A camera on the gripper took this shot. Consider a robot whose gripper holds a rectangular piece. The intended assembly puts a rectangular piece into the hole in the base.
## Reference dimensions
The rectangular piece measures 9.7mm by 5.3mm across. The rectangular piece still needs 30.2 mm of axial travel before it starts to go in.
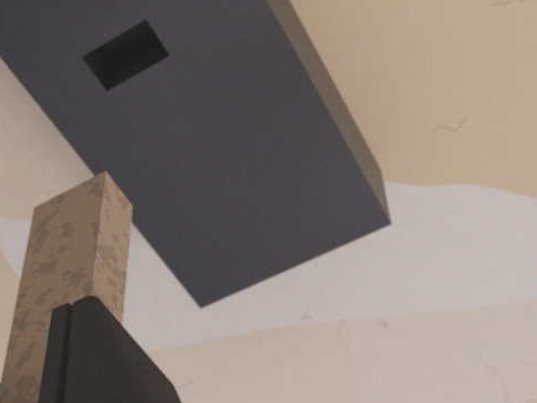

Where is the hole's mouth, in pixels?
(125, 56)

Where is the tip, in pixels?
(83, 205)

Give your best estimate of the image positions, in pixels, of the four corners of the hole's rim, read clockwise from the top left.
(81, 56), (145, 19), (170, 55), (106, 91)

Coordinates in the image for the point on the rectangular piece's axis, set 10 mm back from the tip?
(75, 262)

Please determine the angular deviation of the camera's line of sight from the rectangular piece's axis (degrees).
37

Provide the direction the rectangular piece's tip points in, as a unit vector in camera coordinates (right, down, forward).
[0.00, -0.75, 0.66]

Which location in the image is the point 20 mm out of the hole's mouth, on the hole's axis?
(116, 142)

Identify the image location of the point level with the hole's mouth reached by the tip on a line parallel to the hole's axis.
(102, 66)

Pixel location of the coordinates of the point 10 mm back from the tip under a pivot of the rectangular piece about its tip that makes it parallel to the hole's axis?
(75, 262)

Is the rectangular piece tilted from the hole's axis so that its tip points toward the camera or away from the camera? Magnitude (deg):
0°

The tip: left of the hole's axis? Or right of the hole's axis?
left

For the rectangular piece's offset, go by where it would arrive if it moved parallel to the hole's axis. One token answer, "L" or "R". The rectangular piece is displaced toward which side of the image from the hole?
L

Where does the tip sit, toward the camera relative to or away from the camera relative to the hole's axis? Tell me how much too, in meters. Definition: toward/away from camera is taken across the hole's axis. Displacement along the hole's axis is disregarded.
0.0020 m away

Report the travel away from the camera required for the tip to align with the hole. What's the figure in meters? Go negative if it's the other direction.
-0.0020

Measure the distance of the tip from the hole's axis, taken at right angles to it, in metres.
0.0035
